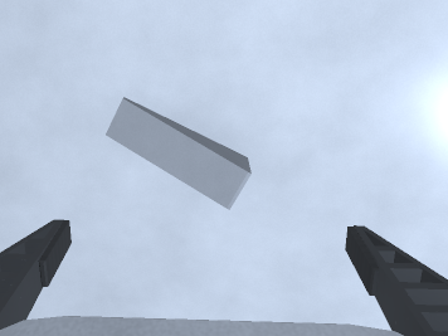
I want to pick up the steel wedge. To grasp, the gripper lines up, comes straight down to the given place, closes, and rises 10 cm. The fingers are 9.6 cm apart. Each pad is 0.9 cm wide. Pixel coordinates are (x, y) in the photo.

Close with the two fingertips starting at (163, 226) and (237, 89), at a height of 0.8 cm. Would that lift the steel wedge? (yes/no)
yes
